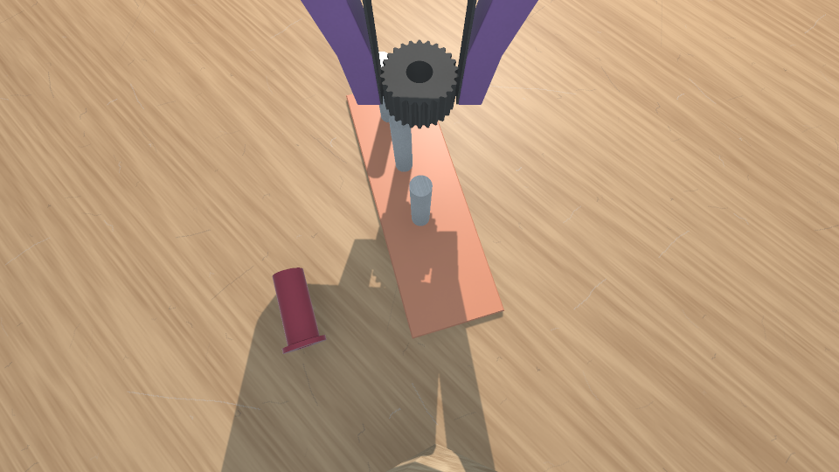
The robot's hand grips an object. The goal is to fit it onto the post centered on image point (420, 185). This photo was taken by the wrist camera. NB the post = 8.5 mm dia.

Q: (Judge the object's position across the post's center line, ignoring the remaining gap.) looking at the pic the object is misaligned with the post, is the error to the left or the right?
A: to the left

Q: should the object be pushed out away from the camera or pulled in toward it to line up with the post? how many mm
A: pulled in toward the camera, 33 mm

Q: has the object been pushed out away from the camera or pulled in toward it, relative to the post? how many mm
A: pushed out away from the camera, 33 mm

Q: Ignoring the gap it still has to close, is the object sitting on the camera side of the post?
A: No
